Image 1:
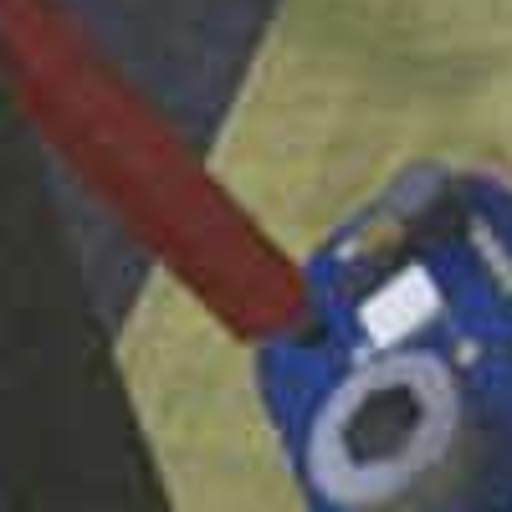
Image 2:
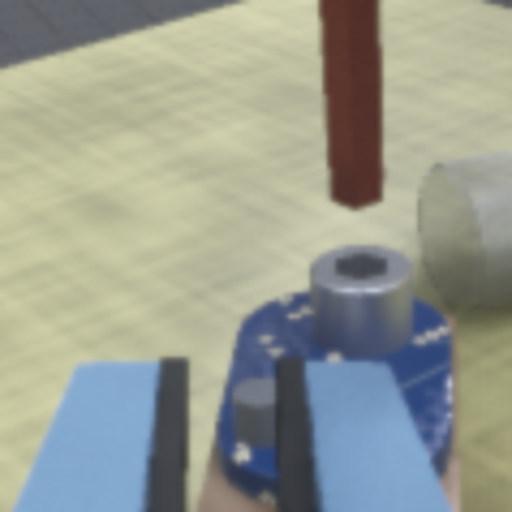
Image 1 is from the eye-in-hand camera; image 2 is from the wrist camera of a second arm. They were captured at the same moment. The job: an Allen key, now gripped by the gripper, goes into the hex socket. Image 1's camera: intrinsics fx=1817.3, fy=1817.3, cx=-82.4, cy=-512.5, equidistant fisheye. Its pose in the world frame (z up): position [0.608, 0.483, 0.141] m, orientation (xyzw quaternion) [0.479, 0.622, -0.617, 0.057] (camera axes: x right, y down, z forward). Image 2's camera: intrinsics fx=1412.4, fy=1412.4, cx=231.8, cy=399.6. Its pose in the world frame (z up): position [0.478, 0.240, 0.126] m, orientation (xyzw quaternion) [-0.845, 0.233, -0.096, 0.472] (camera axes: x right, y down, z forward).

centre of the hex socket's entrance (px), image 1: [381, 424]
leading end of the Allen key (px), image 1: [277, 313]
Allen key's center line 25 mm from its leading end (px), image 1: [63, 84]
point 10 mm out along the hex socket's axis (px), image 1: [310, 365]
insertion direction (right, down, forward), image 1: [0.66, 0.71, 0.23]
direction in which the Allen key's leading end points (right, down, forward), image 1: [0.66, 0.75, -0.08]
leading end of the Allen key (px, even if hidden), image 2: [357, 193]
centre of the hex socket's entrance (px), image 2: [361, 266]
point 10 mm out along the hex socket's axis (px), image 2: [360, 198]
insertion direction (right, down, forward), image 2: [0.06, 0.84, 0.54]
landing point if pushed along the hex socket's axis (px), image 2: [358, 281]
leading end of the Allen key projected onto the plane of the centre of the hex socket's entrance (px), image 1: [366, 389]

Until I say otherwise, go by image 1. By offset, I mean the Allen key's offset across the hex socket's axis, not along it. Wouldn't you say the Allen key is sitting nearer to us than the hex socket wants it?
No

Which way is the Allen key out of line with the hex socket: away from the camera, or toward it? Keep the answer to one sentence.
It is out of line away from the camera.

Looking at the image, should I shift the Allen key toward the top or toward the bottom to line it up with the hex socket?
Shift it toward the bottom of the image.

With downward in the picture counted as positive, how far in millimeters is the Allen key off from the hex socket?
-1.3 mm

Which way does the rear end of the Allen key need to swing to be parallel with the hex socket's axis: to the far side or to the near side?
near side

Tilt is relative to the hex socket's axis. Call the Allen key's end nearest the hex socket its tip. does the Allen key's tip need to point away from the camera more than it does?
yes

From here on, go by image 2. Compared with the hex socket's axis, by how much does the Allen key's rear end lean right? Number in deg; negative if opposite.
-1
